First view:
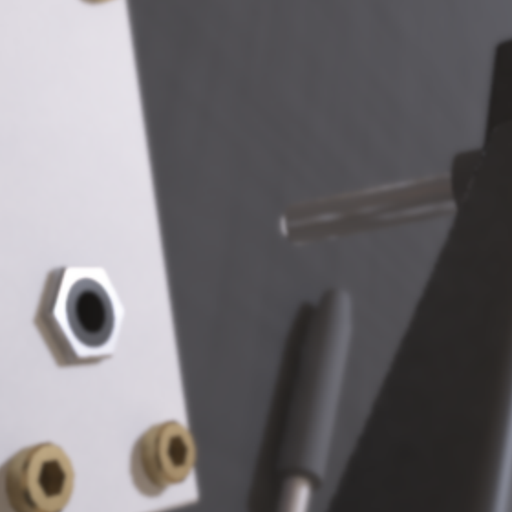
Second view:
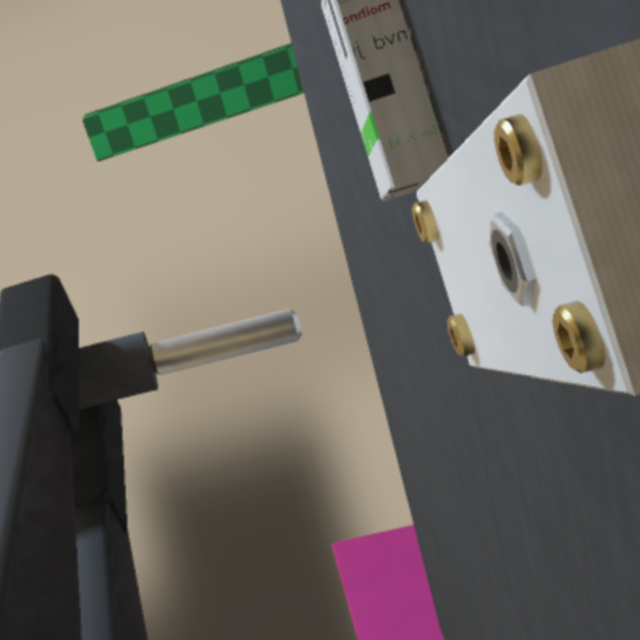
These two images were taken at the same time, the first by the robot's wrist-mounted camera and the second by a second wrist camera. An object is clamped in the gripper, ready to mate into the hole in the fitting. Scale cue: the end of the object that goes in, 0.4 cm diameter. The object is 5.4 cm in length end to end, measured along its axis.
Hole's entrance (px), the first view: (90, 311)
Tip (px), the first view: (289, 225)
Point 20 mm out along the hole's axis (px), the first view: (268, 261)
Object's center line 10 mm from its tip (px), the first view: (386, 206)
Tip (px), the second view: (298, 323)
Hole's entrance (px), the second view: (504, 261)
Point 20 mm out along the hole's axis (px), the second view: (324, 312)
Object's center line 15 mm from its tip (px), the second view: (175, 354)
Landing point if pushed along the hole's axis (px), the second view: (499, 267)
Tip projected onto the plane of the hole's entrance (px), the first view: (83, 284)
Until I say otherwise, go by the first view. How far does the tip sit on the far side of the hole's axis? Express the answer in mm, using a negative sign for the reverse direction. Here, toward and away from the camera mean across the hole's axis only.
0.0
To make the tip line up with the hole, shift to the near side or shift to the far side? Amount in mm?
0.0 mm
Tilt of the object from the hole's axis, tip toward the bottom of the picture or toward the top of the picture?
Up
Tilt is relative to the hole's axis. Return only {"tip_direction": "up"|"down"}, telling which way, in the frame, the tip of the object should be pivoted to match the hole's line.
{"tip_direction": "down"}
